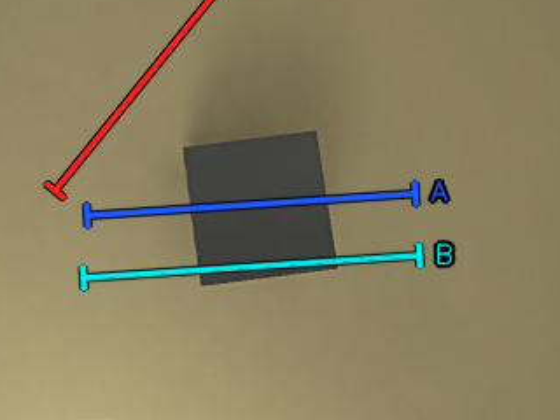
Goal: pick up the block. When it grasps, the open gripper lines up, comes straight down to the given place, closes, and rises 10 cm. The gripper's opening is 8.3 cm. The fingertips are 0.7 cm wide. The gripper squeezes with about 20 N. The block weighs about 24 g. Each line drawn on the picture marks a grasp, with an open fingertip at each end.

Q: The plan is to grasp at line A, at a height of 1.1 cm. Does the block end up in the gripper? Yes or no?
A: Yes
